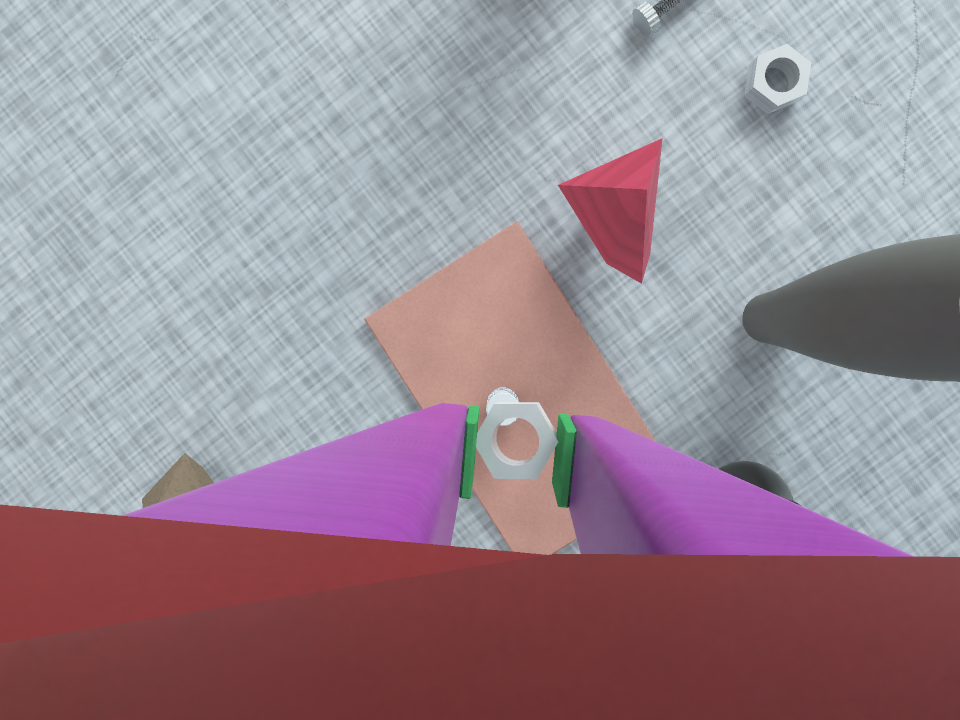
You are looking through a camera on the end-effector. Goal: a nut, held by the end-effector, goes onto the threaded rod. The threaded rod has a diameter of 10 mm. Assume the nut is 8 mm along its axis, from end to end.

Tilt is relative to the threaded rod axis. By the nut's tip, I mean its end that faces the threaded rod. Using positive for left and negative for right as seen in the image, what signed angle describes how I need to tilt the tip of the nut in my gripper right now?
7°

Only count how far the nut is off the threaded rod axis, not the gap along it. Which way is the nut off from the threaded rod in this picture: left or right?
right

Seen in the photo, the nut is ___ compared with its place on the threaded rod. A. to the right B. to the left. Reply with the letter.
A

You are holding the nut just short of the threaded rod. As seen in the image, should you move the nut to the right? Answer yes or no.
No

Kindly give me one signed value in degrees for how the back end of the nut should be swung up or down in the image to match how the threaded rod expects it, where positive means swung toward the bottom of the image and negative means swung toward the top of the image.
+3°

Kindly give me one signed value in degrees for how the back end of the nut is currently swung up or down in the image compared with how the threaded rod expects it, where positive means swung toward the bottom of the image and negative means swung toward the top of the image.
-3°

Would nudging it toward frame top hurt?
No
